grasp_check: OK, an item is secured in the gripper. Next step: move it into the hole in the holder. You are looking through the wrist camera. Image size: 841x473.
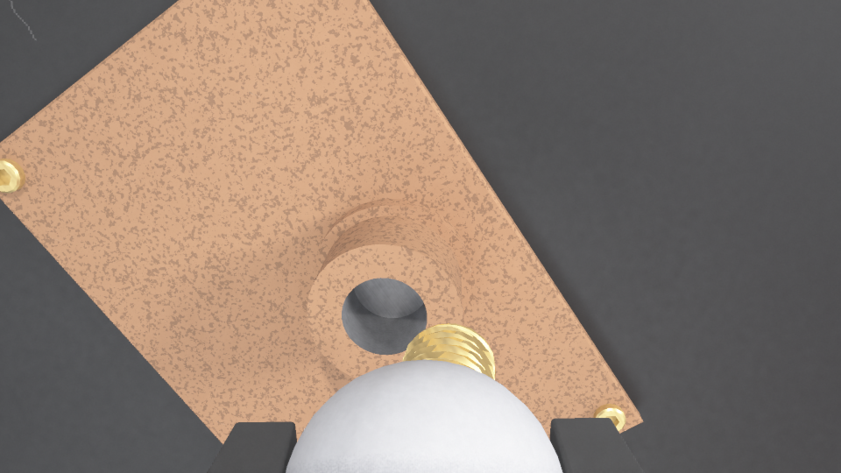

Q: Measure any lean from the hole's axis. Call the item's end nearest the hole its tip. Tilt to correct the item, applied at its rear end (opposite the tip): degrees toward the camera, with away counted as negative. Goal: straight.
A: -3°

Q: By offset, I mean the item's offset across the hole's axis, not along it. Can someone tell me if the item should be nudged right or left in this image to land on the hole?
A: It should be nudged left.

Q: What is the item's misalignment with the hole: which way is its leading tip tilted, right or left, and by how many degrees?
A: Right, 5 degrees
